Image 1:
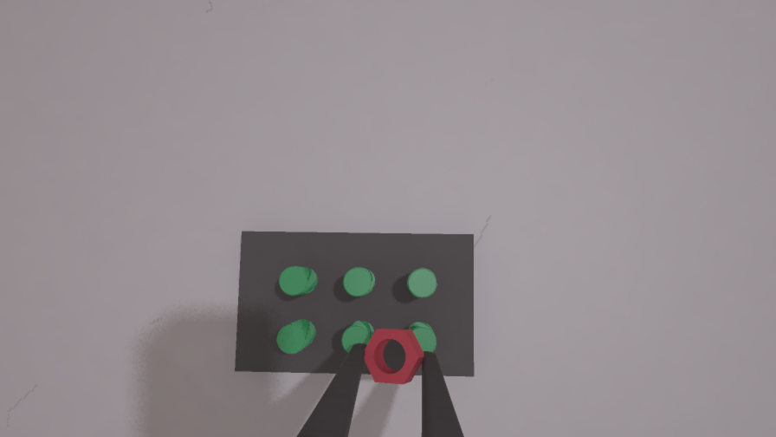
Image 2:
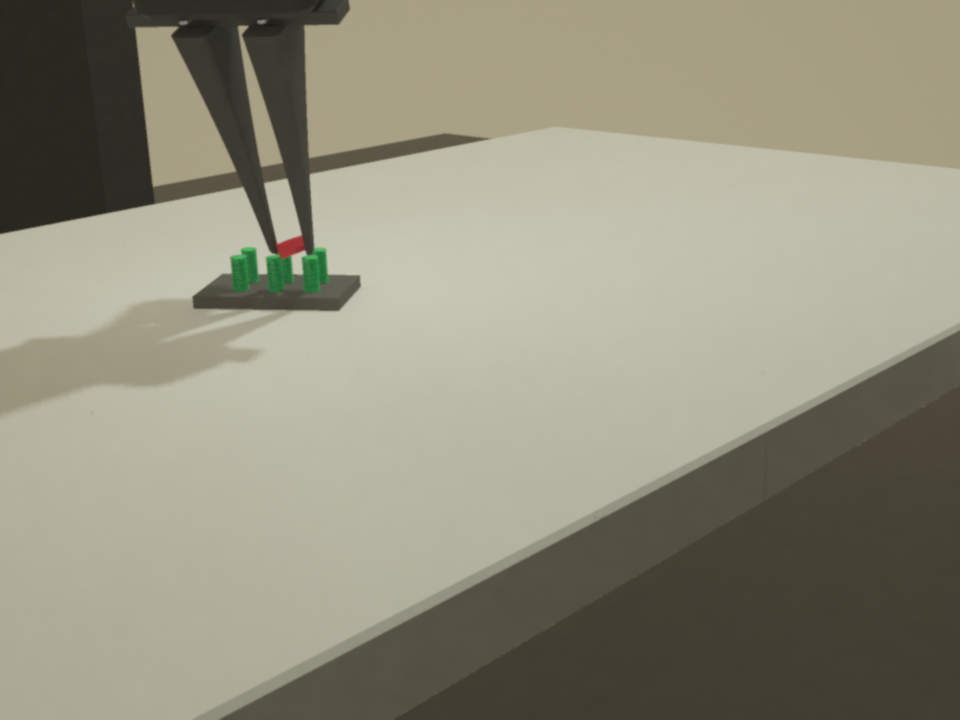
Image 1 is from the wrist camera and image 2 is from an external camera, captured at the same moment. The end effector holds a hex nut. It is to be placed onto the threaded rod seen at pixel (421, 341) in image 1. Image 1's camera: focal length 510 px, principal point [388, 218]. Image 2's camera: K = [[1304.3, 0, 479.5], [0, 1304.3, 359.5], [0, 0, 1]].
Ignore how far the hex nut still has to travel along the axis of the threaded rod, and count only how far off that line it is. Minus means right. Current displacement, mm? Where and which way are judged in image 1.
6 mm
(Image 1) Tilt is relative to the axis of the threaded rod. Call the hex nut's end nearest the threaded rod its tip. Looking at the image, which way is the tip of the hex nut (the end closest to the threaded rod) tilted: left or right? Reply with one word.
right
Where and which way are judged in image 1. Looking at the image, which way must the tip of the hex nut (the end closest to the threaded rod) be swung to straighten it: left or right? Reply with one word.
left
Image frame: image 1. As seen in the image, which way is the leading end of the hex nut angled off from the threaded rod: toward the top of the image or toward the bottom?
bottom
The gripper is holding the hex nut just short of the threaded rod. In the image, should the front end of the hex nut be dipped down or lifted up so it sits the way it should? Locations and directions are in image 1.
up
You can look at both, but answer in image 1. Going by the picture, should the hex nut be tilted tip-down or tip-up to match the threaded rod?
tip-up
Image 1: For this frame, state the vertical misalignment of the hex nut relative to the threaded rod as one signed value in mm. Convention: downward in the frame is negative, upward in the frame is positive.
-3 mm
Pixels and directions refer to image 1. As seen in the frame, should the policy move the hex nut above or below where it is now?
Above
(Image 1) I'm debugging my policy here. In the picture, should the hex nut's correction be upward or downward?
Upward
